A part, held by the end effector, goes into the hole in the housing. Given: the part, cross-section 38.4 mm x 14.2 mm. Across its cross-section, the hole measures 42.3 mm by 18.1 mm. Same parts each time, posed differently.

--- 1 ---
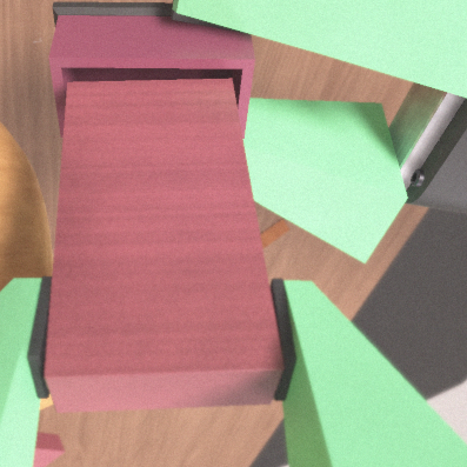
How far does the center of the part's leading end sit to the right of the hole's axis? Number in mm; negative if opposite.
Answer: -0.4

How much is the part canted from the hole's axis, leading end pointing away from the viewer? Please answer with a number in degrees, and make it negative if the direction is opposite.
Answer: -3.2

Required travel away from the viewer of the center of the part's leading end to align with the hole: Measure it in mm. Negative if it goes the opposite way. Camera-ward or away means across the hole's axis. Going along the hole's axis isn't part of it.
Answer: 0.2

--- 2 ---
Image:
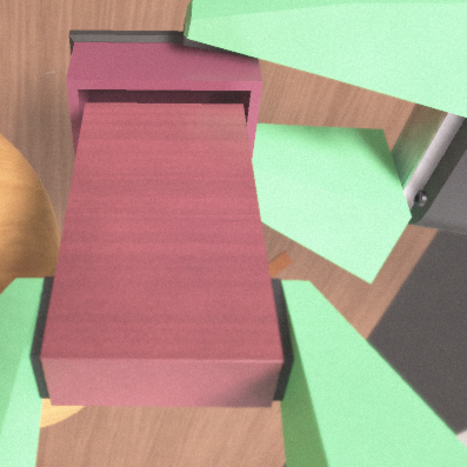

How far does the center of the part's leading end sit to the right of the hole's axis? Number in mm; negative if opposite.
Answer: 0.0

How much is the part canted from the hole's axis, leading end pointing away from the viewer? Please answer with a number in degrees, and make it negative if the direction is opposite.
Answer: 0.0

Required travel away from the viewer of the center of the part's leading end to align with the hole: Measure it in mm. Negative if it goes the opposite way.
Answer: 0.0

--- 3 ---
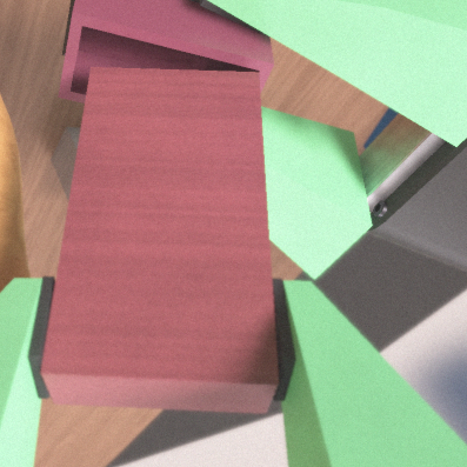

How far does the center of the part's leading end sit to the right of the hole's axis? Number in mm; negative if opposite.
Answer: 2.7

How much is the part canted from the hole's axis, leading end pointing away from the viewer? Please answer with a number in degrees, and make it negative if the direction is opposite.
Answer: -6.4

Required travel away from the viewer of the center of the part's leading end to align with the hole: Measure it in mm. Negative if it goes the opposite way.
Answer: -0.8

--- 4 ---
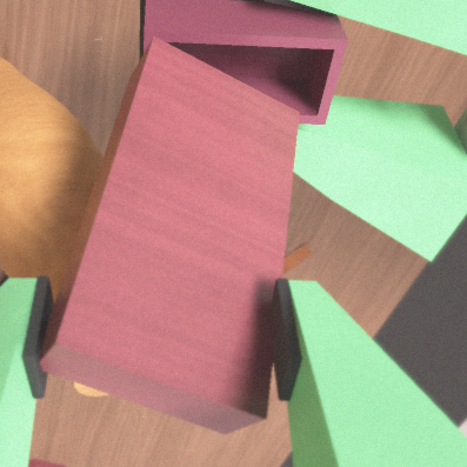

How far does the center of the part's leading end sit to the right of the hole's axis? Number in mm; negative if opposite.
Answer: -6.5

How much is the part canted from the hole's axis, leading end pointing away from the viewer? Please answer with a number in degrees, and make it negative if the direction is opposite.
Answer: -9.6

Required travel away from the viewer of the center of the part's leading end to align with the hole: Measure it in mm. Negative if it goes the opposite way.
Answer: 1.5

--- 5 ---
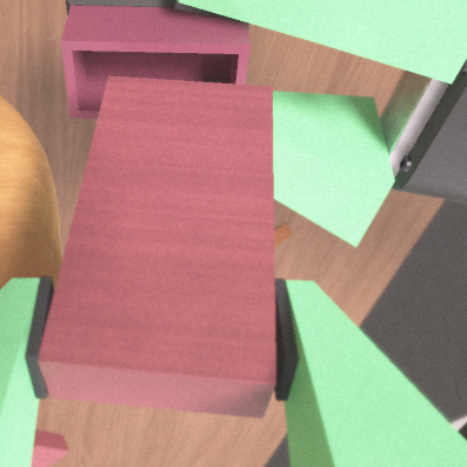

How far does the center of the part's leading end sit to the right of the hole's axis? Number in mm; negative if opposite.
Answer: 8.7

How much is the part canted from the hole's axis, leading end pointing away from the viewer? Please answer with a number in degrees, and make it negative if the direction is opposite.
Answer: -5.4

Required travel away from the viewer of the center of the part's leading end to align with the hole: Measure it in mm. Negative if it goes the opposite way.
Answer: 4.1

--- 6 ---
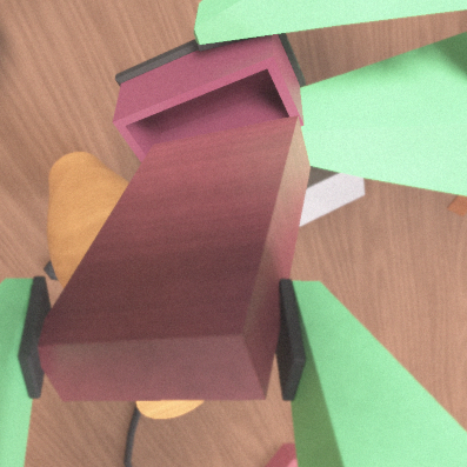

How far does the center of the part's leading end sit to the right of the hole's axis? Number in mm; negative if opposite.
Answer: 6.3

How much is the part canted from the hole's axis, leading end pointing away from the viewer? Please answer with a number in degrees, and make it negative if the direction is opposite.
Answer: 10.7

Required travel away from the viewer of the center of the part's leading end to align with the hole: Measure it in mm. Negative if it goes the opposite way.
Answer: 2.0

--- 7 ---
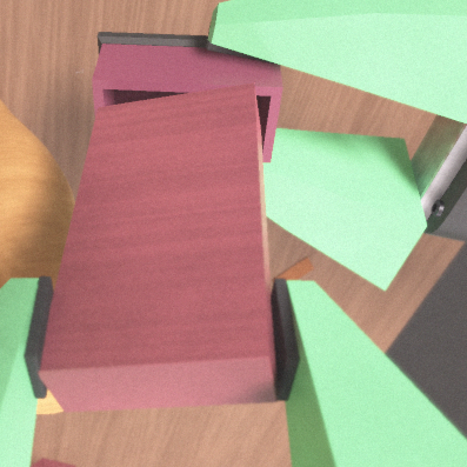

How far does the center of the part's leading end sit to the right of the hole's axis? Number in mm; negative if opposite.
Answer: -1.4

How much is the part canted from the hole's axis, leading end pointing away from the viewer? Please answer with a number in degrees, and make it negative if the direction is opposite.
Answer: -3.0

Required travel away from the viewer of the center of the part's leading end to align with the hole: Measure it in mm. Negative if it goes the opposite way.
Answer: 5.4

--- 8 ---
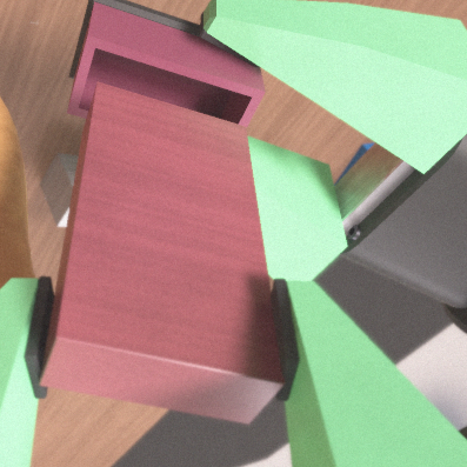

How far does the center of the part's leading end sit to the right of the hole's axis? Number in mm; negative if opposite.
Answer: 0.0

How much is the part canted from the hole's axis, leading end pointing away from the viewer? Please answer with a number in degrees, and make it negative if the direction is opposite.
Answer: 0.0

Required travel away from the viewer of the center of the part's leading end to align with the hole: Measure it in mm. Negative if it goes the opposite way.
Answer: -0.2
